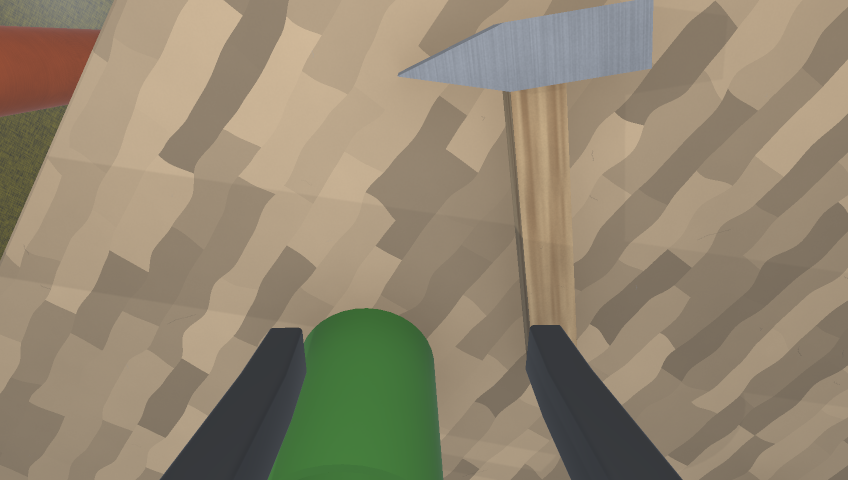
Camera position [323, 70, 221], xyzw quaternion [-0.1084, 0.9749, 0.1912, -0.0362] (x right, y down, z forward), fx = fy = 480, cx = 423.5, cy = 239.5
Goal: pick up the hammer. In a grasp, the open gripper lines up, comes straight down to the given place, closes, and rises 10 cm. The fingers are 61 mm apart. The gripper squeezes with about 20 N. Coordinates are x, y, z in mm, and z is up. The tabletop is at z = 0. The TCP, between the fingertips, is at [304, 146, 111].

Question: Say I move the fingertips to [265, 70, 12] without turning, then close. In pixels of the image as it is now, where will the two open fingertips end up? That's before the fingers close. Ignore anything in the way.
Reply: [471, 74] and [617, 75]

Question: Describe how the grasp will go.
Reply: A finger hits the hammer on the way in.

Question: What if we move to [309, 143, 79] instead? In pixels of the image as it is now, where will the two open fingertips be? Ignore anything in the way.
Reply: [312, 283] and [496, 282]

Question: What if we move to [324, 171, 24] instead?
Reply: [293, 275] and [427, 274]

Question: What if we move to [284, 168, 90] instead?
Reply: [370, 378] and [551, 375]

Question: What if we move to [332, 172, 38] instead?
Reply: [265, 288] and [409, 287]
